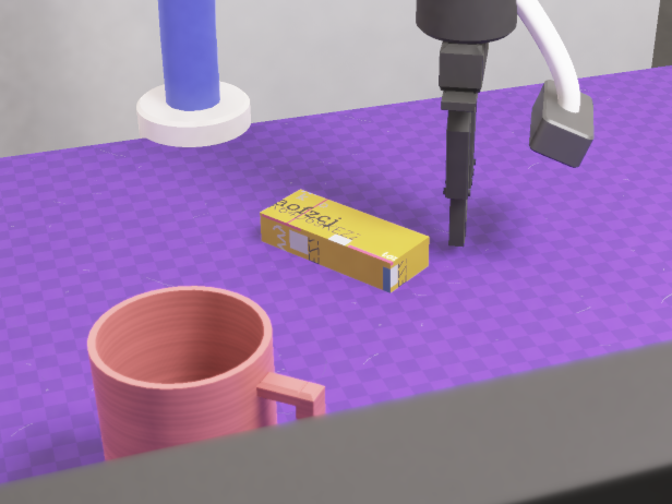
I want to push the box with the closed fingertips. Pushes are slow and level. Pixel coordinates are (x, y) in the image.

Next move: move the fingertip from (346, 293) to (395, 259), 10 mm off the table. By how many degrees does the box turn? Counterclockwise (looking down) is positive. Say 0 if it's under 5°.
25
